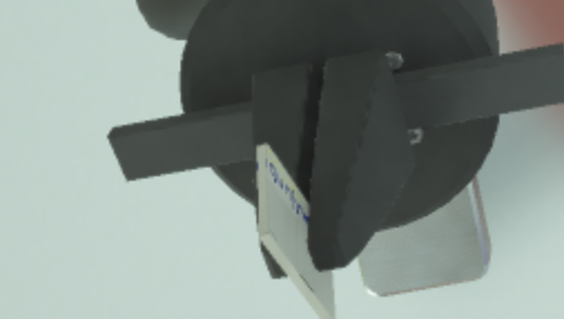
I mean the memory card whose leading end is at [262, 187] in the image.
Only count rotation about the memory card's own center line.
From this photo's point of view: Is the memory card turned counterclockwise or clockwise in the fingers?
Counterclockwise
